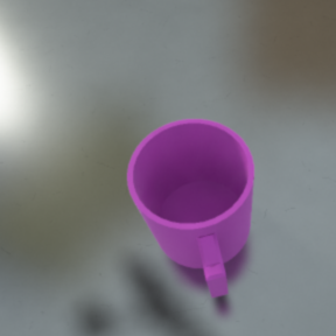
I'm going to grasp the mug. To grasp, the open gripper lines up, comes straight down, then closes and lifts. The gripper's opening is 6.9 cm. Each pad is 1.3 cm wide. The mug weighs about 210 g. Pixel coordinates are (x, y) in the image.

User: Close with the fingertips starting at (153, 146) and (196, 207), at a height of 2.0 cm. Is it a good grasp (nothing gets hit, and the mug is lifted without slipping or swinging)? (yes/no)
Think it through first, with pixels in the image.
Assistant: Way in: clear.
The fingers overlap it by 6.3 cm from their tips.
Width at the pads: 0.5 cm
Once gripped, the pads press on it about 5° from head-on.
Weight: about 210 g
Center of mass: (199, 210), 4.3 cm horizontally from the middle of where it's gripped
The pads can hold that.
Answer: yes
